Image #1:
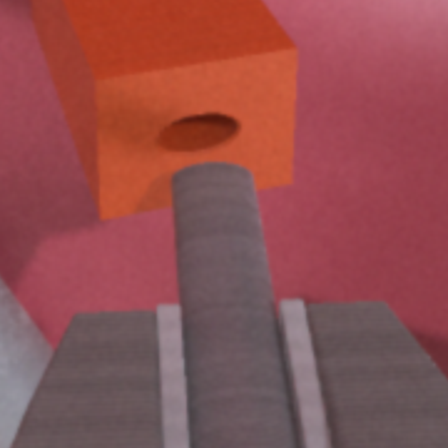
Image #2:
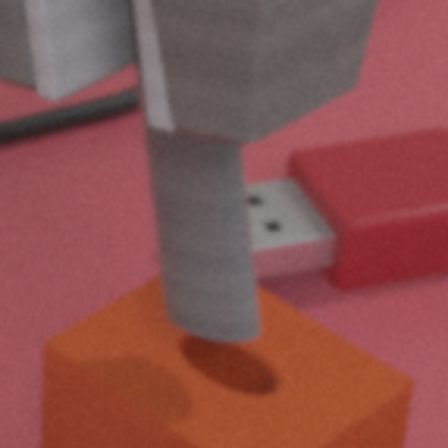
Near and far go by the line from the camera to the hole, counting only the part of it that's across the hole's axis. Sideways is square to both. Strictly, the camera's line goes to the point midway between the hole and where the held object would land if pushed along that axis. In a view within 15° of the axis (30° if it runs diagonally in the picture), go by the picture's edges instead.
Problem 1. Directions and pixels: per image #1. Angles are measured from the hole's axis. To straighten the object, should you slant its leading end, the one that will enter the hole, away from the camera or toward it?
toward
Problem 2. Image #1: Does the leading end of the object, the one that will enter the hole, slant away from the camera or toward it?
away
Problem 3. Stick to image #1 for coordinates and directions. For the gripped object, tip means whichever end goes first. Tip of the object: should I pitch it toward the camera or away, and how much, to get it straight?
Toward, 5.5°
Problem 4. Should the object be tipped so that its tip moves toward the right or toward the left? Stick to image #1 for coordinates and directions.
Its tip should move toward the left.
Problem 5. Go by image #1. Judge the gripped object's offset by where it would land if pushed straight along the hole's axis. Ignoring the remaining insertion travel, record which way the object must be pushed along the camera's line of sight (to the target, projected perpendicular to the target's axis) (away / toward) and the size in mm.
Toward, 2 mm
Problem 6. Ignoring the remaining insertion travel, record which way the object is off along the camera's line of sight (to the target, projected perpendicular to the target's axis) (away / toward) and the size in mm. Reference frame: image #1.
Away, 2 mm
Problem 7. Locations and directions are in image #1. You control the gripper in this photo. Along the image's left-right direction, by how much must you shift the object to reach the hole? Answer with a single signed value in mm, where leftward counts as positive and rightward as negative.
-1 mm
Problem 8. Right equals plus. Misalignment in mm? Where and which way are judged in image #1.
-1 mm
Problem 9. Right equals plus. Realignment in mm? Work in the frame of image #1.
1 mm
